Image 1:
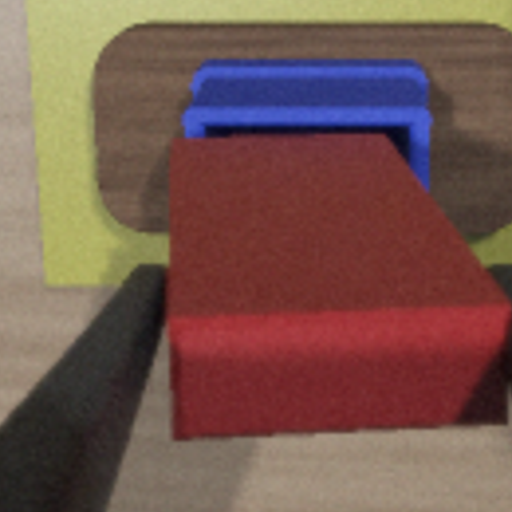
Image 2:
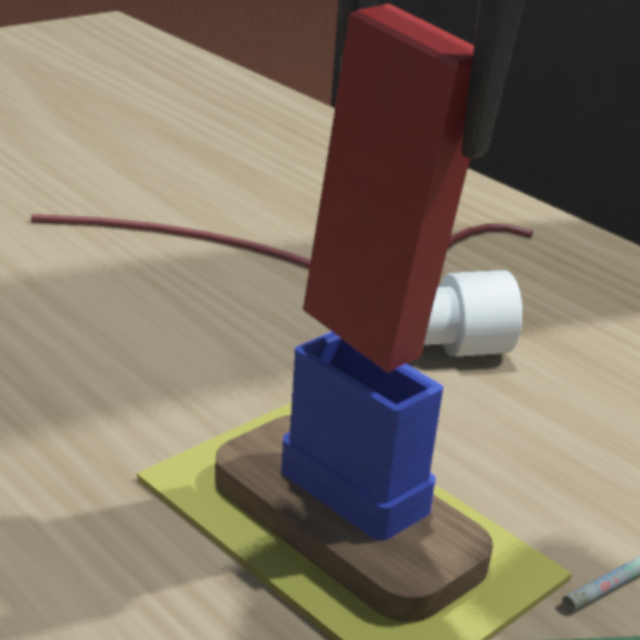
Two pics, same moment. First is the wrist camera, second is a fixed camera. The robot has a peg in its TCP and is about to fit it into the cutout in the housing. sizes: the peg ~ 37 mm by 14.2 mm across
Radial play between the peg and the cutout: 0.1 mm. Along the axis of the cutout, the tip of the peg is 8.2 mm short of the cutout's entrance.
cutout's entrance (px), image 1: (307, 166)
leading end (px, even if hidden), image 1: (278, 174)
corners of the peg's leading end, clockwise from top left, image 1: (177, 143), (376, 138), (375, 203), (180, 209)
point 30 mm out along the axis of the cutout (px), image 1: (304, 209)
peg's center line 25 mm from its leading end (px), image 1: (290, 211)
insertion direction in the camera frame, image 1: [0.00, -0.30, 0.95]
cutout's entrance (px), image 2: (367, 367)
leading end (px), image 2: (360, 336)
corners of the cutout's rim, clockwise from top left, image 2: (308, 349), (341, 334), (429, 385), (396, 402)
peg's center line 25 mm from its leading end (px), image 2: (374, 265)
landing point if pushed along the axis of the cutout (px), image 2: (357, 359)
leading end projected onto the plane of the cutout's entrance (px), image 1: (279, 163)

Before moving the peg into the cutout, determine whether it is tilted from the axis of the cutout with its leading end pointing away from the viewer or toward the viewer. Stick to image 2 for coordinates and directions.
away

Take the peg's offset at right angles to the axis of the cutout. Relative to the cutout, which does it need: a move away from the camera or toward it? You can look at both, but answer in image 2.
toward

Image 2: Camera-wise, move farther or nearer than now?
Nearer

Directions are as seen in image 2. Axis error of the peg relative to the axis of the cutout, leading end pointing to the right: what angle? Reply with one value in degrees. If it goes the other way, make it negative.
-4.7

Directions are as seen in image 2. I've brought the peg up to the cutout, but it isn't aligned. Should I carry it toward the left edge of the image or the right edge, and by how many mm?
The right edge, 3.3 mm

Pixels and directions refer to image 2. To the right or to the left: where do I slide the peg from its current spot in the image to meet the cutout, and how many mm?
To the right, 3.3 mm

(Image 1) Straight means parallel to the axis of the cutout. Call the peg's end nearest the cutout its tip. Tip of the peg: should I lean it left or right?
Right.
